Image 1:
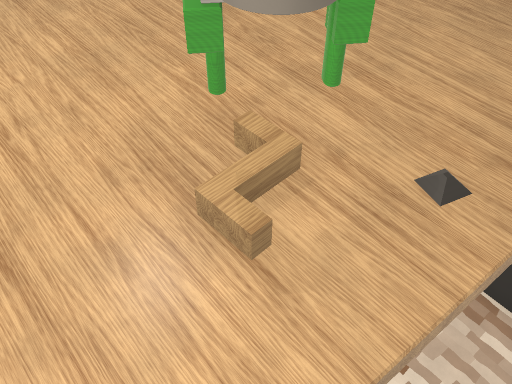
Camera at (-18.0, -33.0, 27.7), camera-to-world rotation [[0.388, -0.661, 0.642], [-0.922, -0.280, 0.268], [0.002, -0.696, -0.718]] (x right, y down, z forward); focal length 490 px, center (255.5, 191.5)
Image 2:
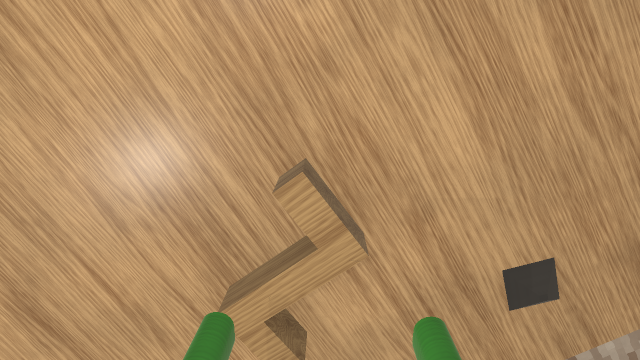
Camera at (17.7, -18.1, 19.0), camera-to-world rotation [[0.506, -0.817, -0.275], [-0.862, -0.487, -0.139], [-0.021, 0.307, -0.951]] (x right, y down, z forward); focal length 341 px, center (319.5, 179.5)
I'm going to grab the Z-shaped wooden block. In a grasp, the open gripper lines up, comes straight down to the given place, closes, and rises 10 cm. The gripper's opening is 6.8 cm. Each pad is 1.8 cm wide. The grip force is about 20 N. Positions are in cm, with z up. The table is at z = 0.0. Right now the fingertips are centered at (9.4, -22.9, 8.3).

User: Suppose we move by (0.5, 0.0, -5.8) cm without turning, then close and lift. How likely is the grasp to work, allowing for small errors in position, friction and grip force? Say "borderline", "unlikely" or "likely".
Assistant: borderline

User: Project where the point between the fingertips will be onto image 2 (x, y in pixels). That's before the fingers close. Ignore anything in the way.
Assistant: (329, 247)

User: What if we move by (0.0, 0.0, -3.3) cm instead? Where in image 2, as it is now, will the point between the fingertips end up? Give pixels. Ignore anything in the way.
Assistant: (324, 281)

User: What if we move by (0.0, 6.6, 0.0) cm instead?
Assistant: (163, 253)

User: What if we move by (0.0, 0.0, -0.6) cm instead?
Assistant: (323, 321)

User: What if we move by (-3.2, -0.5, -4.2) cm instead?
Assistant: (301, 319)

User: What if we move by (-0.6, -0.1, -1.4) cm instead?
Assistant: (317, 318)
